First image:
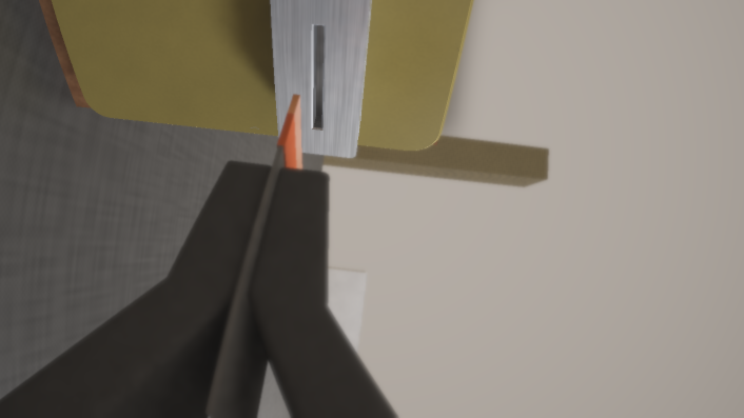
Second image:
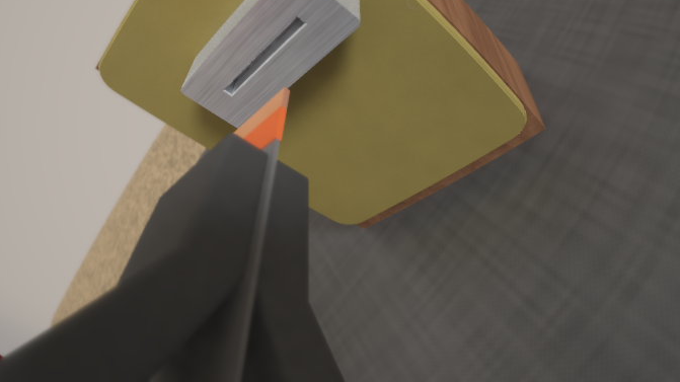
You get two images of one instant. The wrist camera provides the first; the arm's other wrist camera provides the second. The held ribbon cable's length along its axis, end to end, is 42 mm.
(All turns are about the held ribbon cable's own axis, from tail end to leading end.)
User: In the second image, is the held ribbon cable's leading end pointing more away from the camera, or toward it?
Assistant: away
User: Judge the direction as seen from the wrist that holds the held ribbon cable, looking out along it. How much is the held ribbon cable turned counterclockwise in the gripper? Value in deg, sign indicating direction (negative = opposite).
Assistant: 0
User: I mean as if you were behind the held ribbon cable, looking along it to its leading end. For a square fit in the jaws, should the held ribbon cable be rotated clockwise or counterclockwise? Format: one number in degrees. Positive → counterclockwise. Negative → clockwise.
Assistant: 0
